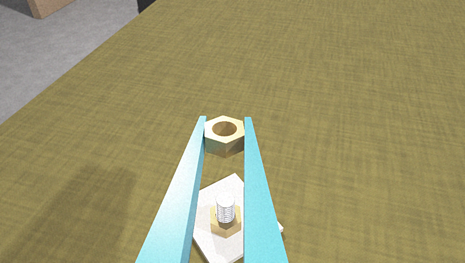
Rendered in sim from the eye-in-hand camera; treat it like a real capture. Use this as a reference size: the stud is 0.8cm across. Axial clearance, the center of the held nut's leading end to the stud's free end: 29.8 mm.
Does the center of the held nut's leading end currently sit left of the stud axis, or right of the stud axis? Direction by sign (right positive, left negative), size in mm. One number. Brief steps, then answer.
Bottom at (224, 144), stud at (225, 198)
Gap along the axis ≈ 29.8 mm
Pushed straight on, it lands at (225, 198)
Its miss has a component of 0.1 px right
Scale that way ≈ 2.52 px/mm
Offset = 0.1 / 2.52 = 0.0 mm
So: 0.0
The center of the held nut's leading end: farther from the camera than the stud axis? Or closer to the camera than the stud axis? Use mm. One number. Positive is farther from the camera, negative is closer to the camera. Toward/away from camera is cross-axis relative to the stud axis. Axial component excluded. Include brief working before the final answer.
Bottom at (224, 144), stud at (225, 198)
Gap along the axis ≈ 29.8 mm
Pushed straight on, it lands at (225, 198)
Its miss has a component of 0.2 px farther from the camera
Scale that way ≈ 2.04 px/mm
Offset = 0.2 / 2.04 = 0.1 mm
So: 0.1
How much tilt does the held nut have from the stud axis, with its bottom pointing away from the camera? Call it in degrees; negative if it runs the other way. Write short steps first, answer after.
If it were straight, the held nut would be seen about 46° from end-on
It's seen about 50° from end-on
Its upper end leans 50 - 46 = 4° farther from the camera, so its bottom points closer to the camera
So: -4
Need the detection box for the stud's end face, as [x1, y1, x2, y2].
[215, 191, 234, 206]
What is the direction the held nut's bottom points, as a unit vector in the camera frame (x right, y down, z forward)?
[-0.01, 0.79, 0.62]
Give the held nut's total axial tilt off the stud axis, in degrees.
3°
